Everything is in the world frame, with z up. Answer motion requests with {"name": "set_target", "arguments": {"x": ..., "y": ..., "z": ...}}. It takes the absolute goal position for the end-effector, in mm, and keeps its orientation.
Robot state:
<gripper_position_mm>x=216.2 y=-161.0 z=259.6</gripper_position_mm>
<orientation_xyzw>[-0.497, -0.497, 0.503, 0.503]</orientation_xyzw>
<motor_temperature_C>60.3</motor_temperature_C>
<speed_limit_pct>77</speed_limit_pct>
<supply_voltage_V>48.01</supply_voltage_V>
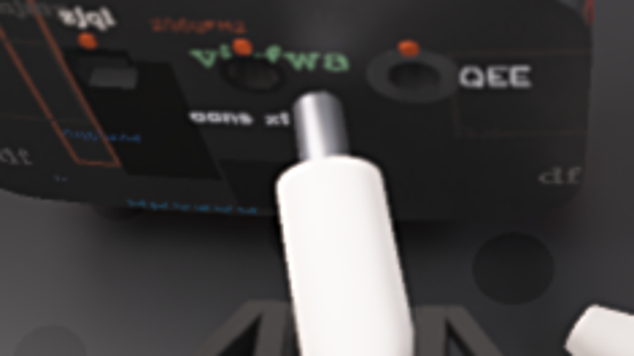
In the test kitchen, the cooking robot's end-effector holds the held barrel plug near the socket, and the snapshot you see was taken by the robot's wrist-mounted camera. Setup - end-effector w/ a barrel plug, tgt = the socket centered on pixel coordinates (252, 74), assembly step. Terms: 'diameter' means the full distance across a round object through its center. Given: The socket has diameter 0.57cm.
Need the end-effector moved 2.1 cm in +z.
{"name": "set_target", "arguments": {"x": 216.2, "y": -161.0, "z": 280.6}}
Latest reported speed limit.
77%
